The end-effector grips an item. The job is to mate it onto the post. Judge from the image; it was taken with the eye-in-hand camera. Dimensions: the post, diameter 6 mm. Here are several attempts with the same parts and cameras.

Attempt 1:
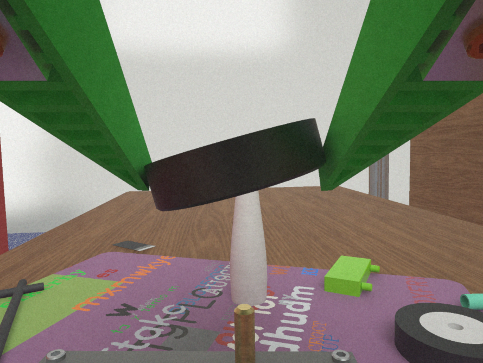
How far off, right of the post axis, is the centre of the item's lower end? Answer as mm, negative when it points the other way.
-0.2
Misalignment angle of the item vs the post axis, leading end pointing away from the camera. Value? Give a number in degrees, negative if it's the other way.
-1
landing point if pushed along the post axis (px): (243, 301)
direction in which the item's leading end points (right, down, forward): [0.27, 0.96, 0.06]

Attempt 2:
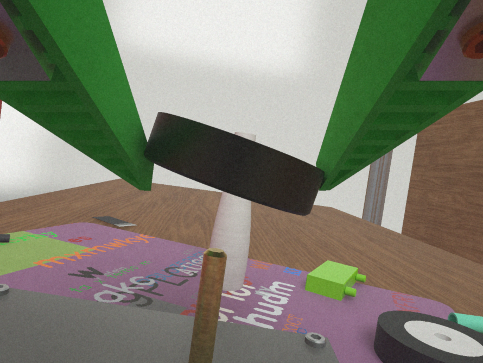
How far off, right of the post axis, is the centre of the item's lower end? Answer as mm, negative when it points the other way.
+0.4
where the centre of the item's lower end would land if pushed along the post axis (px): (219, 237)
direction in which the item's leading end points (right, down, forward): [-0.34, 0.94, 0.04]

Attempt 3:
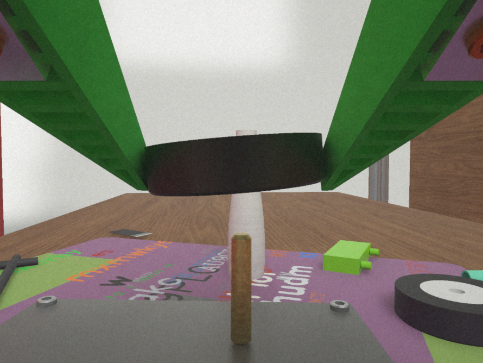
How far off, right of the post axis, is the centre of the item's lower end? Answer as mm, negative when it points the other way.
-1.3
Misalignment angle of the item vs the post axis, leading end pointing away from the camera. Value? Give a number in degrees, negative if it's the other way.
+1
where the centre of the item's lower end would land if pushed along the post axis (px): (236, 231)
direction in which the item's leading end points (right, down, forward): [0.08, 1.00, 0.05]

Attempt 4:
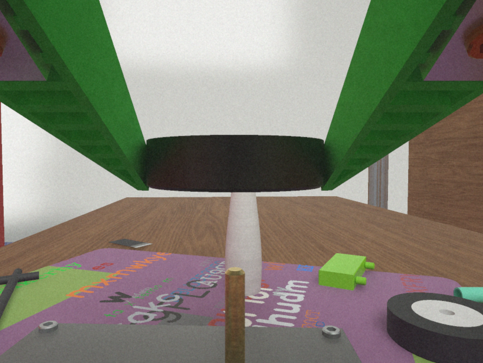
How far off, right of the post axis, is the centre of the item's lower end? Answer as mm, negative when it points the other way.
0.0
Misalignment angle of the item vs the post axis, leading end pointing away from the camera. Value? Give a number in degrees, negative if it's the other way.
0
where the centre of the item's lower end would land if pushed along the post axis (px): (234, 269)
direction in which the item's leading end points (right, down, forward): [0.00, 1.00, 0.04]

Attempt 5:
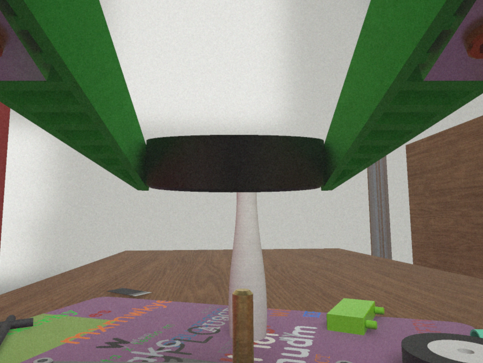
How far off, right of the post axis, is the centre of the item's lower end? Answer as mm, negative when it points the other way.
-2.1
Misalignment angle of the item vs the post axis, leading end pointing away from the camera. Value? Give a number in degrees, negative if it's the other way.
+9
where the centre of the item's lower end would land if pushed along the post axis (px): (235, 290)
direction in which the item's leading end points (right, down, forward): [0.00, 1.00, 0.04]

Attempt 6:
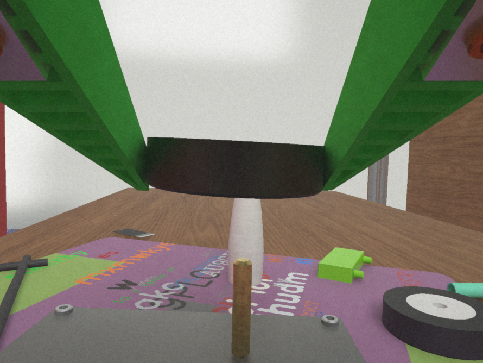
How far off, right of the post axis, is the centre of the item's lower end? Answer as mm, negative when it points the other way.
-3.3
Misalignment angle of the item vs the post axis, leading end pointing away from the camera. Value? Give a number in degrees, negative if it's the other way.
+2
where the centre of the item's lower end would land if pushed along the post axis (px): (232, 266)
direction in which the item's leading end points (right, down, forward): [-0.05, 0.99, 0.09]

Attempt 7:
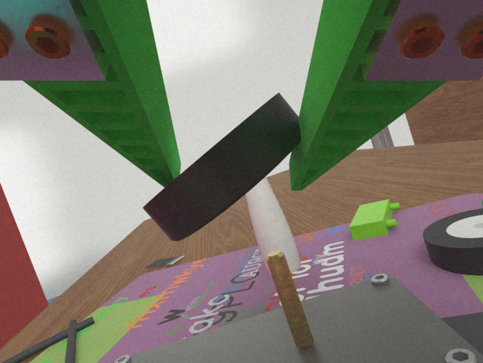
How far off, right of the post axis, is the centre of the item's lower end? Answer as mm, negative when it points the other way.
-3.0
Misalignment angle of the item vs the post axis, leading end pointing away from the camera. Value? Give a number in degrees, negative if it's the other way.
+2
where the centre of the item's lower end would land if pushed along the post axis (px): (266, 260)
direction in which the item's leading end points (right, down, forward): [0.64, 0.76, 0.09]

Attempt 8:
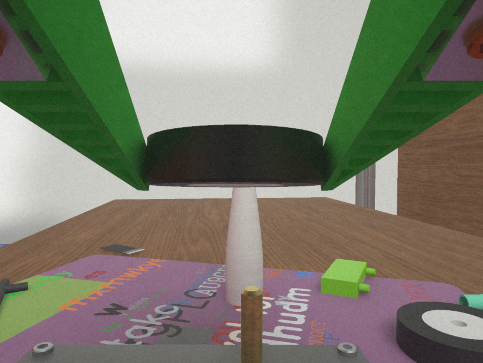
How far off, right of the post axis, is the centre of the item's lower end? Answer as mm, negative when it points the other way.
-4.8
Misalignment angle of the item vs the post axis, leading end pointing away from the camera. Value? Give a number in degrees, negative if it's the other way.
-5
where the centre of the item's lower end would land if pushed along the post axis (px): (234, 279)
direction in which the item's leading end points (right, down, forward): [0.00, 1.00, -0.05]
